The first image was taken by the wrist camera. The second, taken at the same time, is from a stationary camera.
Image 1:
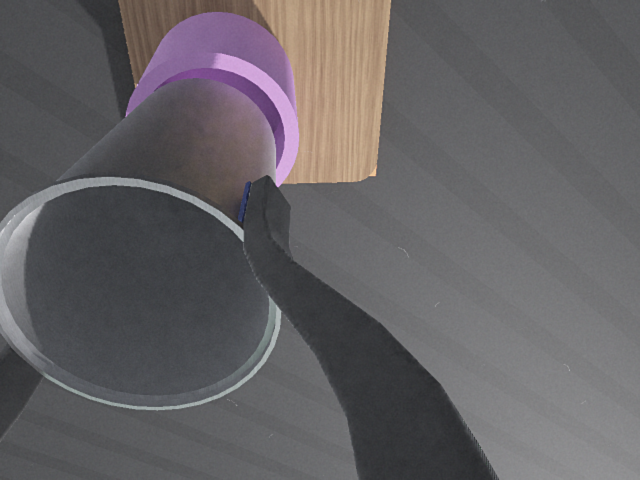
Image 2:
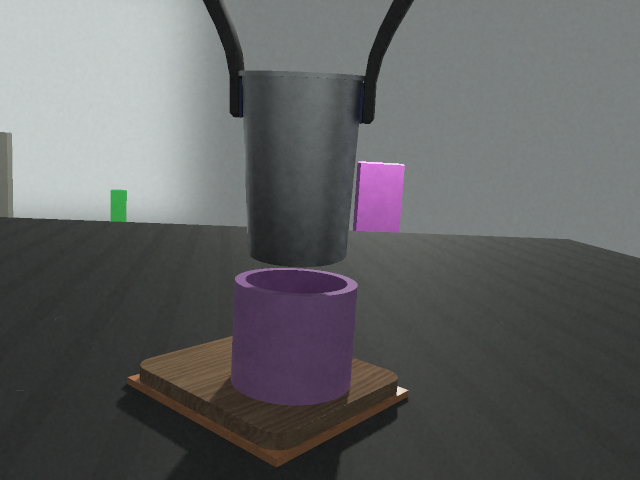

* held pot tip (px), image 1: [203, 150]
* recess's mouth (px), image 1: [213, 138]
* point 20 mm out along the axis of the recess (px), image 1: [208, 165]
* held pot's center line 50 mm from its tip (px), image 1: [171, 226]
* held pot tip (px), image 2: [297, 252]
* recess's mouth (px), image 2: [296, 280]
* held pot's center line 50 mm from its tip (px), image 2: [300, 148]
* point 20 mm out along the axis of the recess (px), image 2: [298, 240]
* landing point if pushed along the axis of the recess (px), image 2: [295, 282]
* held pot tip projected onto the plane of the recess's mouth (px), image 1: [208, 131]

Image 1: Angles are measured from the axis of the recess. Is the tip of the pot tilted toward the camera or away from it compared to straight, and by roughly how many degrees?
Away from the camera, 4°

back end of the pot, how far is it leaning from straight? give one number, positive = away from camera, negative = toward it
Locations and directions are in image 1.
-4°

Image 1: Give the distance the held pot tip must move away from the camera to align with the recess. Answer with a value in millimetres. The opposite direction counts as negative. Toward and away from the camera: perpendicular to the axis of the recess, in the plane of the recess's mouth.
+2.0

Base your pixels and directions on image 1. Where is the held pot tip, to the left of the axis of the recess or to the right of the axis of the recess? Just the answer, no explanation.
left

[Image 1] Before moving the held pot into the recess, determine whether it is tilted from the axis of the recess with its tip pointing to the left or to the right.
right

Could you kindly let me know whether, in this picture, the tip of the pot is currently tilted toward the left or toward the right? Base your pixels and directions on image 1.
The tip is tilted toward the right.

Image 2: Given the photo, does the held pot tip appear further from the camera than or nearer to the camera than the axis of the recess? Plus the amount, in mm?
nearer, 3.1 mm
